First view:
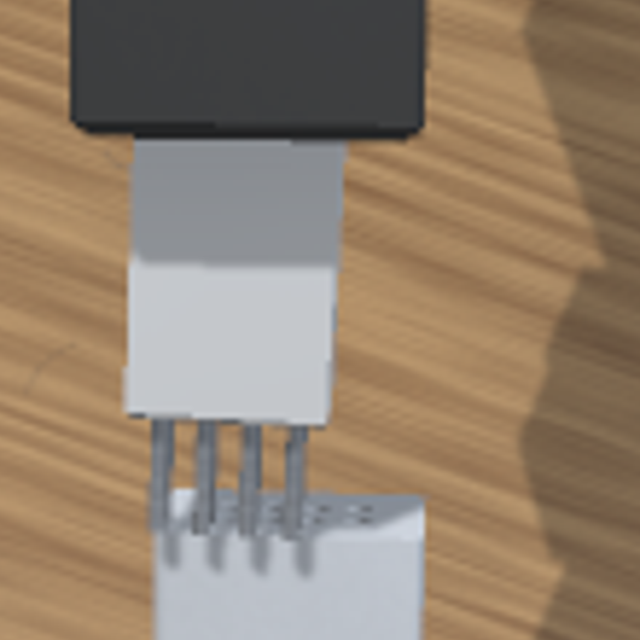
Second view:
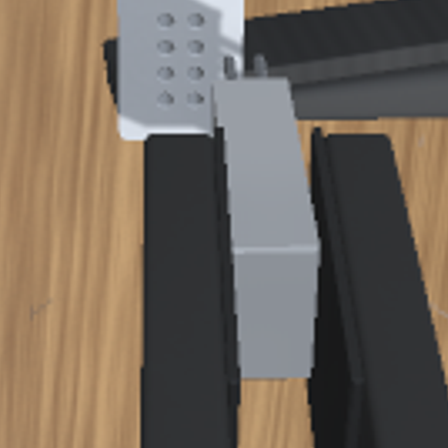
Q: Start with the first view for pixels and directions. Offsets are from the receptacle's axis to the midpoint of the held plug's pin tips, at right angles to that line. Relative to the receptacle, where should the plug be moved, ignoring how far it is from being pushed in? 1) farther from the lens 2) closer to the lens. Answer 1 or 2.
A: 1

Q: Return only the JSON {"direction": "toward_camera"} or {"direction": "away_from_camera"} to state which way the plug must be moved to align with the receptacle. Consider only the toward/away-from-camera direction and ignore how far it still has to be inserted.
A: {"direction": "away_from_camera"}

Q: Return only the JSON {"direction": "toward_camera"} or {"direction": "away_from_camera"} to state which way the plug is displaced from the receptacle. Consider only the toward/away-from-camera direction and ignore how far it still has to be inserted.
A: {"direction": "toward_camera"}

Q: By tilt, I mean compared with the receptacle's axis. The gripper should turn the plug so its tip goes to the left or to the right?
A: So the tip goes to the right.

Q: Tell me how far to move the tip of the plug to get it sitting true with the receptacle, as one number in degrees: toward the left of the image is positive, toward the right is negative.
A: -2°

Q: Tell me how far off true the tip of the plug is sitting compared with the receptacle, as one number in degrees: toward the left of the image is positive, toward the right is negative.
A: 2°

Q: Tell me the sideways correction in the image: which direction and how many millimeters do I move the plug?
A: Right, 4.0 mm
